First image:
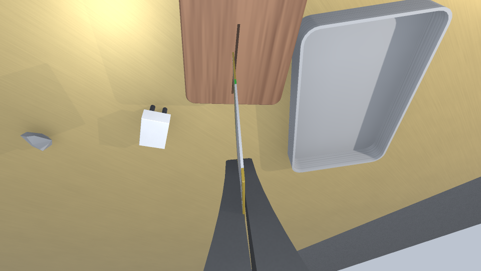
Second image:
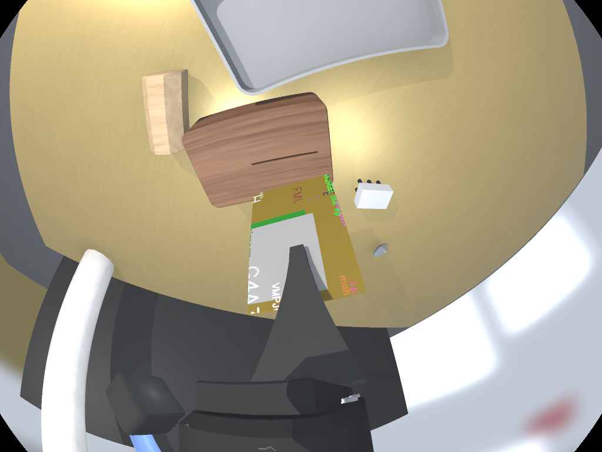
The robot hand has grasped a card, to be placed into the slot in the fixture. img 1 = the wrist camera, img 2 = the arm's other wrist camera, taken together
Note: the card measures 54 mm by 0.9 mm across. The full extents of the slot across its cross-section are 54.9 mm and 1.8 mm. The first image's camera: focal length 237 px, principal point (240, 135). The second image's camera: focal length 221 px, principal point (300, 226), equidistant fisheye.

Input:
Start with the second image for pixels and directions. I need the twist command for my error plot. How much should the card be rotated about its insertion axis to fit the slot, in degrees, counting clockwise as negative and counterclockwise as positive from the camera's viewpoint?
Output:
-7°

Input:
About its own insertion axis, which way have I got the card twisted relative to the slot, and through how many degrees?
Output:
Counterclockwise, through 7 degrees.

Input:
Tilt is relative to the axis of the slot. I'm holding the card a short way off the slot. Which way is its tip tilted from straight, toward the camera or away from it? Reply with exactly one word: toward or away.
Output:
toward

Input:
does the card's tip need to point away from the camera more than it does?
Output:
yes

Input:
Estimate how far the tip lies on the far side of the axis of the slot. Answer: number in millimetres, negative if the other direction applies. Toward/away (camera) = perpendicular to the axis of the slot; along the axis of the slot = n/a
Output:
+3.0

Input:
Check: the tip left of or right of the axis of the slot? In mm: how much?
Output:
2.4 mm right
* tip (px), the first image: (234, 92)
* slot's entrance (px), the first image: (235, 62)
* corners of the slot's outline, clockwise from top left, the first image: (237, 24), (240, 25), (233, 93), (231, 93)
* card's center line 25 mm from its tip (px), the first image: (236, 118)
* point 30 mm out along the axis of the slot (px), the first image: (239, 85)
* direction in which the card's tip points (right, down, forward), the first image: [-0.06, -0.70, 0.71]
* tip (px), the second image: (290, 184)
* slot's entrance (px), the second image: (284, 157)
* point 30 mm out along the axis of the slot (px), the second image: (285, 177)
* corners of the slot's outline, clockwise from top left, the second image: (251, 163), (316, 151), (317, 153), (252, 165)
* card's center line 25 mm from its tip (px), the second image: (292, 209)
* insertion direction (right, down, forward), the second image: [-0.10, -0.70, 0.70]
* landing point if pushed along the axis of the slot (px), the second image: (287, 160)
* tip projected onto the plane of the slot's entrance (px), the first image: (230, 65)
